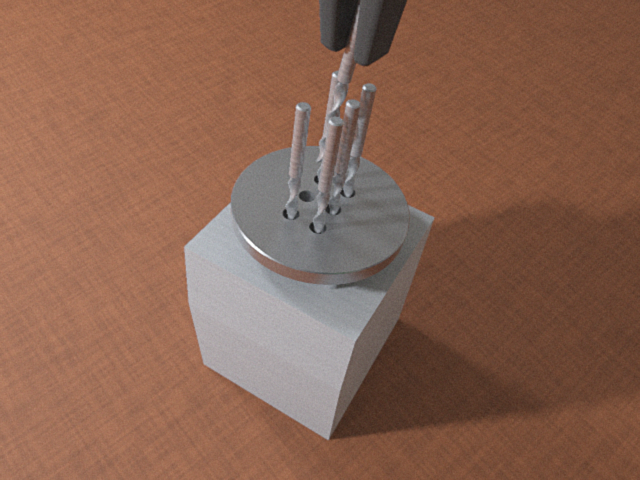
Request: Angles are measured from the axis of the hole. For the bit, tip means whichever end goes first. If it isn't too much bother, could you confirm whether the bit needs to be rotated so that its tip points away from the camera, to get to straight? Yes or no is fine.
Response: No
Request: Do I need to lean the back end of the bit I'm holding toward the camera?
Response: No.
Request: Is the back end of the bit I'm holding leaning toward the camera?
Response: Yes.
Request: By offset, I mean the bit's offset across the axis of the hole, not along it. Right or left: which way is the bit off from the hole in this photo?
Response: It's off to the right.
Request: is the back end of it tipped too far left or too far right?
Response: right
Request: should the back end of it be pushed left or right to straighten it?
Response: left
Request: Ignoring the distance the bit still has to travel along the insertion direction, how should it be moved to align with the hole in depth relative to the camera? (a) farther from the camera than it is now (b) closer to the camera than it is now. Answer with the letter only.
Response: b
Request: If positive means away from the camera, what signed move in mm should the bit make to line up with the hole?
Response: -3 mm
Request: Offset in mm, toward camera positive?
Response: -3 mm
